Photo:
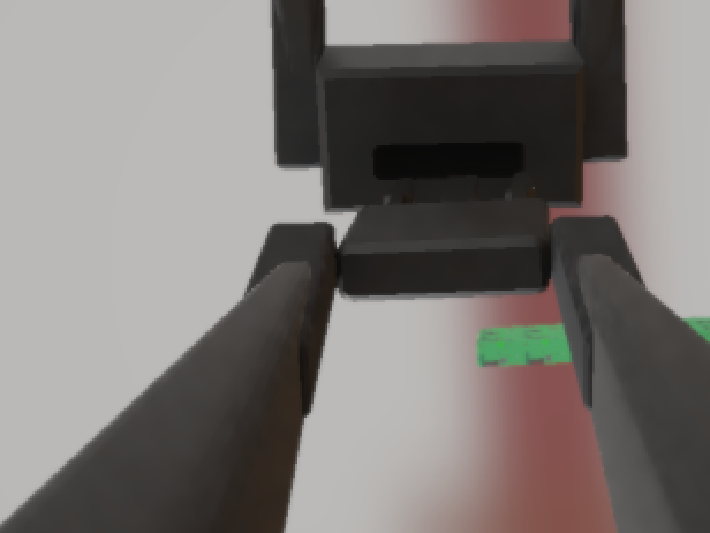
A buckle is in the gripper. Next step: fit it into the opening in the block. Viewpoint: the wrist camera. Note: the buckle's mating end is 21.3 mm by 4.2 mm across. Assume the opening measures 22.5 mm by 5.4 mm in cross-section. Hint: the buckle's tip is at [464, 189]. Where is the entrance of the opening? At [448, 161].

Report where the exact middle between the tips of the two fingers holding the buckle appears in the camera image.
[443, 250]
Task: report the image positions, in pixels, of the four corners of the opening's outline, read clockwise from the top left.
[372, 145], [524, 141], [524, 176], [373, 180]
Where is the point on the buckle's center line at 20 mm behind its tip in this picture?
[453, 227]
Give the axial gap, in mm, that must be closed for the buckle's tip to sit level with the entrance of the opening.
Unclear when looking along the axis: about 1 to 20 mm. A side view would help.
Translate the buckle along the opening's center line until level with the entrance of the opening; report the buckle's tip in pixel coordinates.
[463, 182]
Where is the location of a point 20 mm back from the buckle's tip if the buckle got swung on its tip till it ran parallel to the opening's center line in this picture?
[467, 232]
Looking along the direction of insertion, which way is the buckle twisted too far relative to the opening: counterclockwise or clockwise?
counterclockwise
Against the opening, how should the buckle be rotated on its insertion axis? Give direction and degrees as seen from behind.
Clockwise 3°
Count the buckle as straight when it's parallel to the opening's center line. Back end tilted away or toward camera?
toward
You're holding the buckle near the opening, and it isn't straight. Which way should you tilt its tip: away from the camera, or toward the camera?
toward
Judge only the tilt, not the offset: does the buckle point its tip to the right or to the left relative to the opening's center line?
Right
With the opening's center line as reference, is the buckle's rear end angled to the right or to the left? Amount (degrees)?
Left, 5°
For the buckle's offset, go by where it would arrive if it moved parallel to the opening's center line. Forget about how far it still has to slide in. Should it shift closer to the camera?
Yes
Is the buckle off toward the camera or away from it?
away
